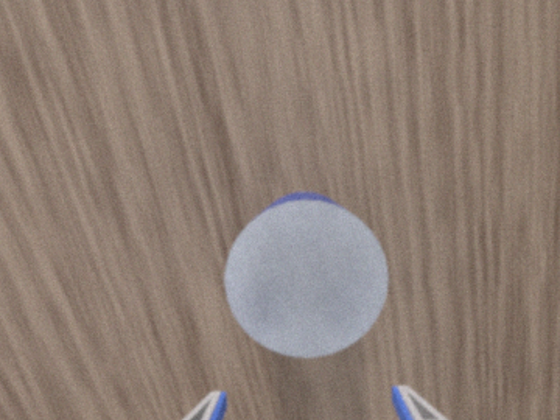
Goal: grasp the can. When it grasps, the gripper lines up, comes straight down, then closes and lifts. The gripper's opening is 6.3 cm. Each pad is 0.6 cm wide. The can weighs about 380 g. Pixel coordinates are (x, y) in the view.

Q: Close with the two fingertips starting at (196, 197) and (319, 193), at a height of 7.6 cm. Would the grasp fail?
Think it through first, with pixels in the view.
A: Way in: a finger hits the can at (324, 203).
Answer: Yes
